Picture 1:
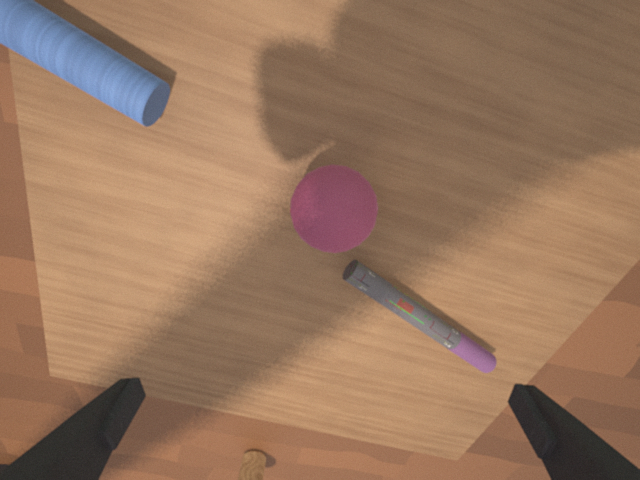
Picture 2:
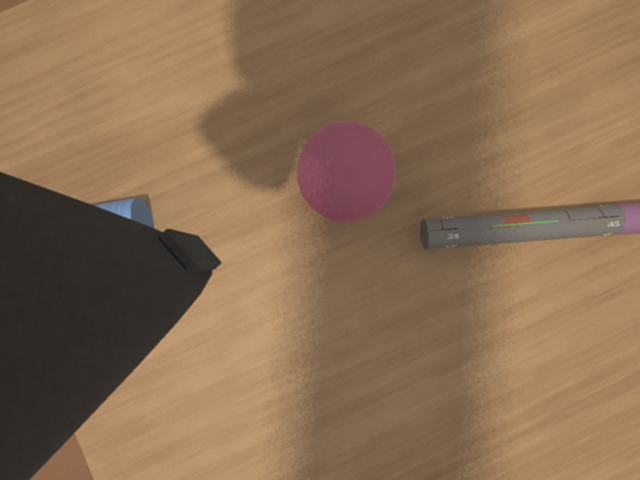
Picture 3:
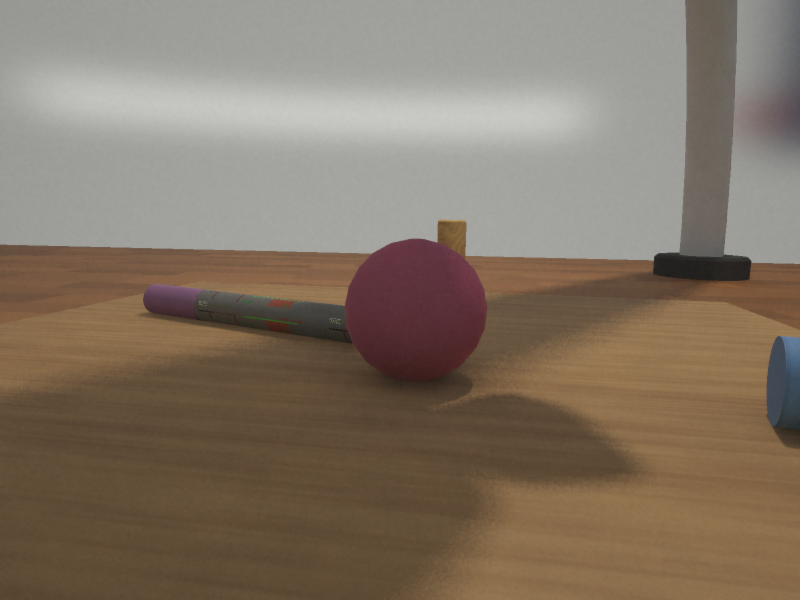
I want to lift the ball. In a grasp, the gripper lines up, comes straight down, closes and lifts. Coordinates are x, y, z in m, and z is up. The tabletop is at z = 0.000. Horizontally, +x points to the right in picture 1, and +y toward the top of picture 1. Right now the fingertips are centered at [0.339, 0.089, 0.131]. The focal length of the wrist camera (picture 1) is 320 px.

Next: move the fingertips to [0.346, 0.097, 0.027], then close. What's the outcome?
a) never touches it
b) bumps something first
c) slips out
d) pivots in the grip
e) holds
e

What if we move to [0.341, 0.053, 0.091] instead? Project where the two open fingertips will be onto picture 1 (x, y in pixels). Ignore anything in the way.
[216, 361] and [443, 365]

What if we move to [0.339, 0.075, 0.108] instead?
[187, 354] and [464, 358]

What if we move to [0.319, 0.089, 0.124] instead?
[87, 363] and [425, 368]

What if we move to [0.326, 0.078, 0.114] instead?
[140, 363] and [434, 367]

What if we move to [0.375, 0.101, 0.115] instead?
[279, 312] and [614, 316]
